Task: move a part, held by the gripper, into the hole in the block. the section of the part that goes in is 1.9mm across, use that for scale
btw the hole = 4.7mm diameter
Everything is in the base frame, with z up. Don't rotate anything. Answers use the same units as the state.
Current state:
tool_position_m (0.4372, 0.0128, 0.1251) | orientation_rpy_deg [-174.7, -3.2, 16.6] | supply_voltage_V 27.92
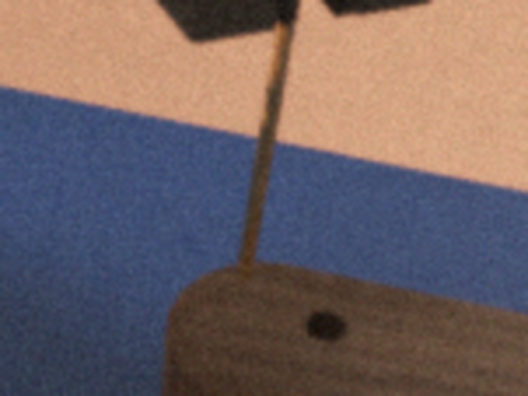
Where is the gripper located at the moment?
(0.4372, 0.0128, 0.1251)
